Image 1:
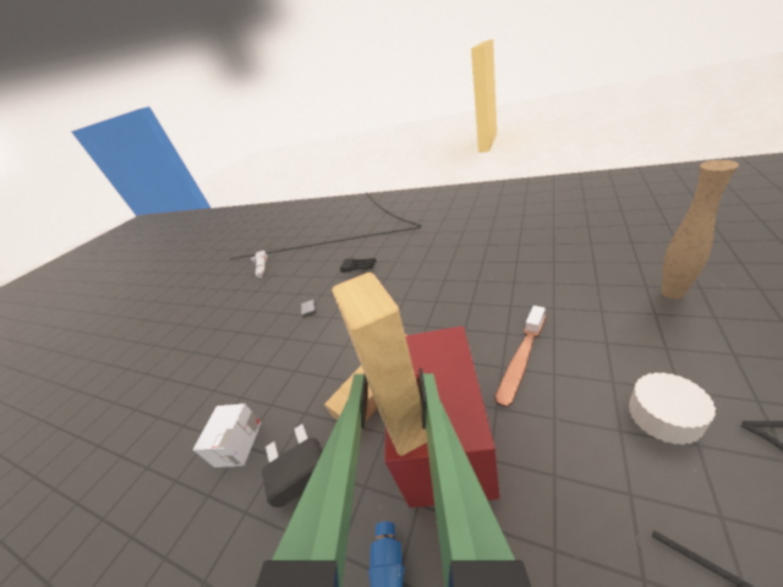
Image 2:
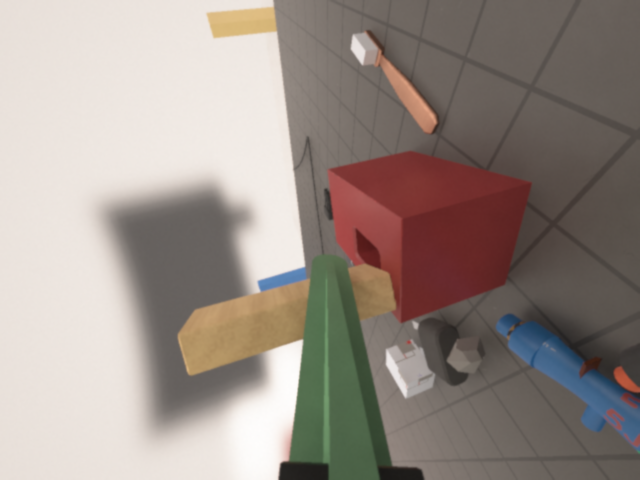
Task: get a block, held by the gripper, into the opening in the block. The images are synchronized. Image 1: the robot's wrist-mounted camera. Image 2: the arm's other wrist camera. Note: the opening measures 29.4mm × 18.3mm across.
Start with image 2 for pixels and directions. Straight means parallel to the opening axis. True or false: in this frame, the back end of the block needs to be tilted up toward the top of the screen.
False
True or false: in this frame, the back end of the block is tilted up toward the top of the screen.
True
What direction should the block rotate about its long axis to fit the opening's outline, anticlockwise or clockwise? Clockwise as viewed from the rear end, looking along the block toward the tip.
clockwise
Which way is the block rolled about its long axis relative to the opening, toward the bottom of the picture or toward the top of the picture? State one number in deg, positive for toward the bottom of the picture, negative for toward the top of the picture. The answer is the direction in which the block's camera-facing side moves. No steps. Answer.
-23
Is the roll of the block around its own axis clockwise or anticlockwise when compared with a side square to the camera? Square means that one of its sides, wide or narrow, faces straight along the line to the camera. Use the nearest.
clockwise
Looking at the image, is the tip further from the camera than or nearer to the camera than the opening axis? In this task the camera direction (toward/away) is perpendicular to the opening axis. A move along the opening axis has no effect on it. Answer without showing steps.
nearer
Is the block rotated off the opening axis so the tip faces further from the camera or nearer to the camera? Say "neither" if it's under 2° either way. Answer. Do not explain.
neither
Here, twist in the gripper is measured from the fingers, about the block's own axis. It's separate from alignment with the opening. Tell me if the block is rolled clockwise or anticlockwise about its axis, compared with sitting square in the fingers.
anticlockwise
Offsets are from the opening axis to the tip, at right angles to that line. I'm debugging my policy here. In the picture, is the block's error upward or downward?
Downward
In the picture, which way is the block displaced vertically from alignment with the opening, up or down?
Down
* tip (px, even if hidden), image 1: (403, 424)
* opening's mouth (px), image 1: (418, 397)
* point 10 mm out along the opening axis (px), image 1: (415, 386)
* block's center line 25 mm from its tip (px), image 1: (394, 396)
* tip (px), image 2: (379, 284)
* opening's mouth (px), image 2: (365, 253)
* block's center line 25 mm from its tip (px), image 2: (330, 298)
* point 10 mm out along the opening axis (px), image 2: (347, 259)
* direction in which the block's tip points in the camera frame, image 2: [0.95, -0.23, 0.22]
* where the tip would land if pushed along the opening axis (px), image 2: (380, 284)
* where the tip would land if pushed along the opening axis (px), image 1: (404, 425)
